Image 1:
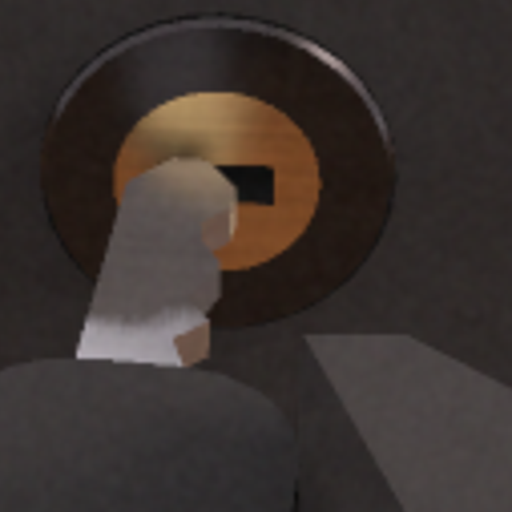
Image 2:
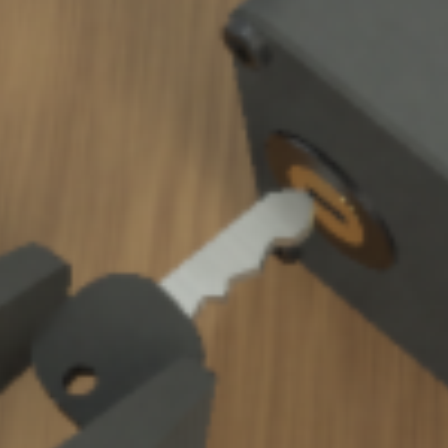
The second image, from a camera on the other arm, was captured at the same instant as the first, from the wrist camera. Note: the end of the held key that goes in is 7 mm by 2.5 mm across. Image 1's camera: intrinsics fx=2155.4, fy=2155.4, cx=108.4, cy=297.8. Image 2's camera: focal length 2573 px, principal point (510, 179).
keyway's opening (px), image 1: (216, 183)
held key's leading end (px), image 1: (190, 176)
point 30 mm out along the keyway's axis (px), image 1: (197, 472)
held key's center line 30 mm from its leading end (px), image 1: (110, 494)
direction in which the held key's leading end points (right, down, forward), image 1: [0.17, -0.59, 0.79]
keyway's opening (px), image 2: (326, 205)
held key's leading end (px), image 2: (308, 199)
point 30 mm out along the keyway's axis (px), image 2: (153, 365)
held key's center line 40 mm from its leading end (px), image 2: (58, 404)
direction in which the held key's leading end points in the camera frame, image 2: [0.74, -0.62, 0.27]
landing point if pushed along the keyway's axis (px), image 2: (316, 192)
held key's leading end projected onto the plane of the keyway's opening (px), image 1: (191, 165)
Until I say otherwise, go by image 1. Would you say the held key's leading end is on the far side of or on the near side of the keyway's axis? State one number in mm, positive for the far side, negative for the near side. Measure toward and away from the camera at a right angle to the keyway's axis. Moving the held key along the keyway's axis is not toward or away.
-1.2
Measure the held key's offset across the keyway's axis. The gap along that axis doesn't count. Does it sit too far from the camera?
No.
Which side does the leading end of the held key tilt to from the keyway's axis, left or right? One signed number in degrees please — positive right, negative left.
5.1
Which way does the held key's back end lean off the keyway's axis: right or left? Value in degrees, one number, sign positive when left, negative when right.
5.1
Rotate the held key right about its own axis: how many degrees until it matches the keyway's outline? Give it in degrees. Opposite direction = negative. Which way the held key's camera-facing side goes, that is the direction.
0.0
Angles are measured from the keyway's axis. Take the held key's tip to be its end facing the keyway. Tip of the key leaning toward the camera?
Yes
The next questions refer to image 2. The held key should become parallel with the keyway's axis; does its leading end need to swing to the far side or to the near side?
far side
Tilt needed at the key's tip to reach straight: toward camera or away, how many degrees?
Away, 5.6°
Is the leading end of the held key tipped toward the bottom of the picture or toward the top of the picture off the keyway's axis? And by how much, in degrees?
down, 3.3 deg
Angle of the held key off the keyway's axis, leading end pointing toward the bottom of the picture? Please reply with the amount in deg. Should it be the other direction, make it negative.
3.3
